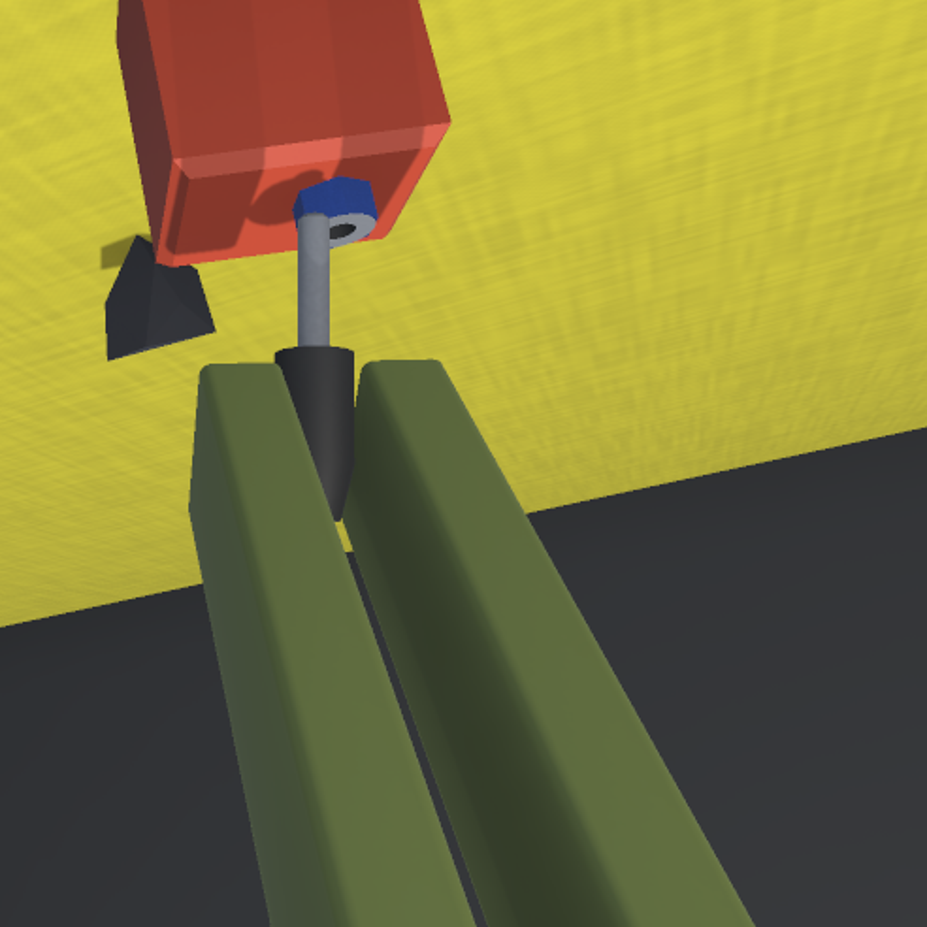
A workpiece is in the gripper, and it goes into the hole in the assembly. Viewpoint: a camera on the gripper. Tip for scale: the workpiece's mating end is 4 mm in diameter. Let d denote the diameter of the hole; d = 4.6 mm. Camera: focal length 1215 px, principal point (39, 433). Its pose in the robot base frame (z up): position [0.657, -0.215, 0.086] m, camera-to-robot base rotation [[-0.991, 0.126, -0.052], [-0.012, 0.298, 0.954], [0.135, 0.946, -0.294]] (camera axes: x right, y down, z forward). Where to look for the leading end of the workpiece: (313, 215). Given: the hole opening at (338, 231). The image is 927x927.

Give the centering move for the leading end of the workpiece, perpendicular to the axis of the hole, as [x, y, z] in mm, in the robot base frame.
[-5.1, 6.7, 0.0]
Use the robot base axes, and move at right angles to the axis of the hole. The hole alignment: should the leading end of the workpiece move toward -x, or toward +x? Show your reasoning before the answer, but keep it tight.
Move to the right ≈ 2.6 mm, along [-0.95, -0.32, 0.00]
Move away from the viewer ≈ 7.9 mm, along [-0.32, 0.95, 0.00]
x: 2.6 × -0.95 + 7.9 × -0.32 = -5.0 mm
Final answer: -x
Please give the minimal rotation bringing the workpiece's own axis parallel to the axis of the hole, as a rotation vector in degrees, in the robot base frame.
[10, -9, 0]
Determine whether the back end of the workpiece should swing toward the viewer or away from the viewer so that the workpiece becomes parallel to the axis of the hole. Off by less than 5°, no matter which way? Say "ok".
Toward
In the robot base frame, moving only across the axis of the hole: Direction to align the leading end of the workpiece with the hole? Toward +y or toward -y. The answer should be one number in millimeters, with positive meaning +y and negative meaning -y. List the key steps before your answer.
Move to the right ≈ 2.6 mm, along [-0.95, -0.32, 0.00]
Move away from the viewer ≈ 7.9 mm, along [-0.32, 0.95, 0.00]
y: 2.6 × -0.32 + 7.9 × 0.95 = 6.7 mm
Final answer: 6.7
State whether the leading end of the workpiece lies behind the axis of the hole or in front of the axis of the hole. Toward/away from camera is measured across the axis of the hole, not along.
In front
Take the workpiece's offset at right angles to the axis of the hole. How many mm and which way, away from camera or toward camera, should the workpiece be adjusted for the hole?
7.9 mm away from the camera.
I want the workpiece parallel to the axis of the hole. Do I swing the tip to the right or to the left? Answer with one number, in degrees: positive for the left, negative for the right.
12
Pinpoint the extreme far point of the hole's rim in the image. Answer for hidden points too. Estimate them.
(340, 238)
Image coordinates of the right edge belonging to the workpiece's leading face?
(324, 215)
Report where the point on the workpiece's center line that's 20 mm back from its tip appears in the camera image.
(313, 369)
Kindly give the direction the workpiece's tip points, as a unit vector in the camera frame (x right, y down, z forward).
[0.03, -0.99, 0.13]
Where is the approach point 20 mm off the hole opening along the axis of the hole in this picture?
(370, 370)
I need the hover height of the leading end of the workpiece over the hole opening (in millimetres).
0.5
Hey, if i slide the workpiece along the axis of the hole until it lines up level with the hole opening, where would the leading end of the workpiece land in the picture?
(313, 212)
